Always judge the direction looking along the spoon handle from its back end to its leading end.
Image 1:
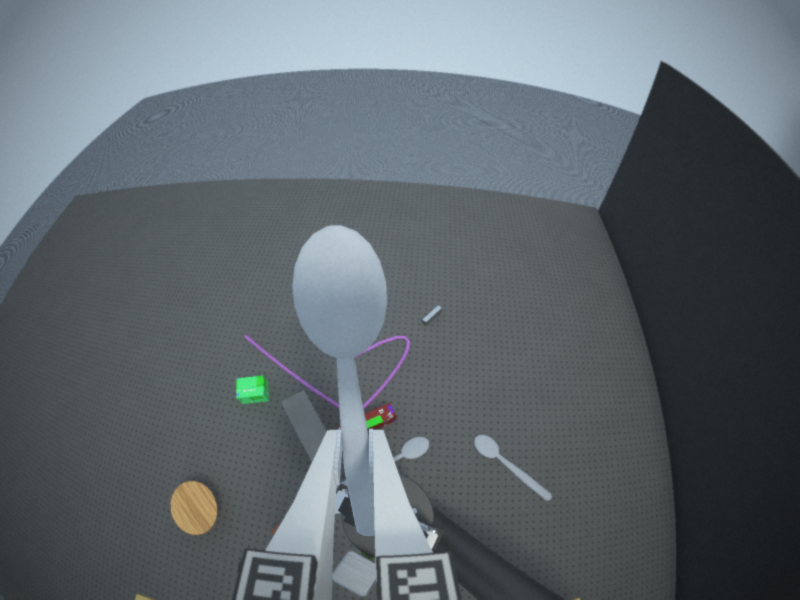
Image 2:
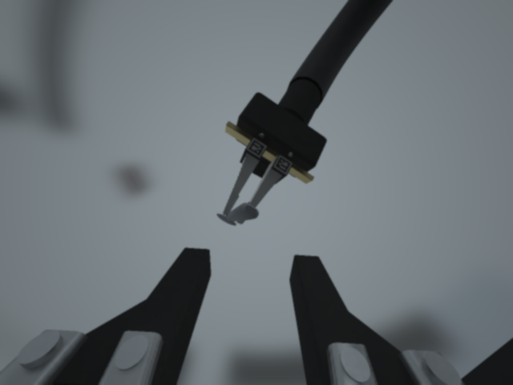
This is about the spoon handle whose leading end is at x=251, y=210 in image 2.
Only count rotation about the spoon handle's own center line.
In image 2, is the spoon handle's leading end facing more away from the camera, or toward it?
Toward
